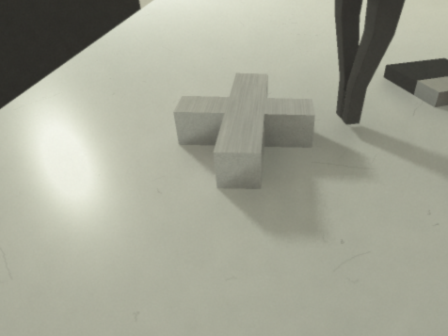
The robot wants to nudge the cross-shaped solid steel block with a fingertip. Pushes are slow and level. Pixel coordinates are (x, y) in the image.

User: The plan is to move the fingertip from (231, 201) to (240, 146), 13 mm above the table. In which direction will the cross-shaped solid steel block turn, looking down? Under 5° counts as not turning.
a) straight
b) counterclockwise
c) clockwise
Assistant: a

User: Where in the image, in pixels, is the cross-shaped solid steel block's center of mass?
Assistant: (246, 121)
